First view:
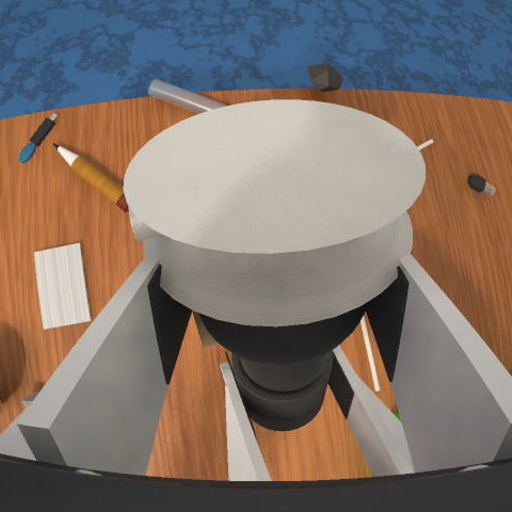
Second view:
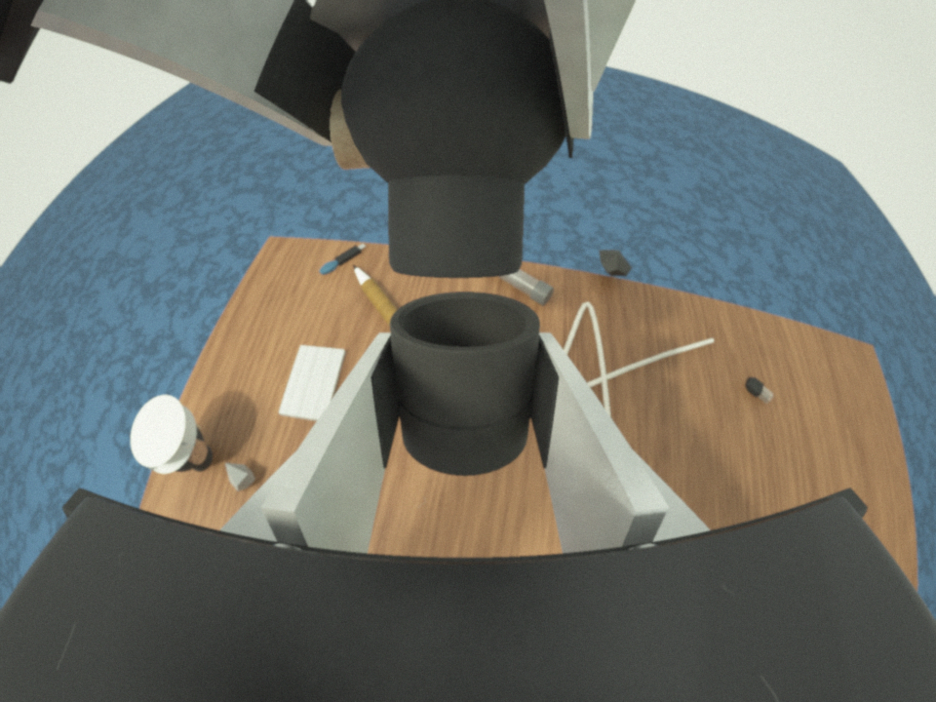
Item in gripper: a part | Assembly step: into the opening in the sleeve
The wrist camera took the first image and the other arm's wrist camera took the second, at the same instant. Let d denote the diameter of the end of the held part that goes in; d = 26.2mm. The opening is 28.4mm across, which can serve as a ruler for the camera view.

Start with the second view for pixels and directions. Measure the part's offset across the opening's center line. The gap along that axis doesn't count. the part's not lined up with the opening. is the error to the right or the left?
to the left
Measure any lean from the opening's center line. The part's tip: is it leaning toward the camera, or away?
toward
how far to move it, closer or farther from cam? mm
farther, 6.9 mm
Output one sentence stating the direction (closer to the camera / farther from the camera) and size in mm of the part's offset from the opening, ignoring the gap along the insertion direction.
The part is 6.9 mm closer to the camera.
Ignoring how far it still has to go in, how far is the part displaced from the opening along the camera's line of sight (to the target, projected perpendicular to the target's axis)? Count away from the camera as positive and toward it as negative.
-6.9 mm
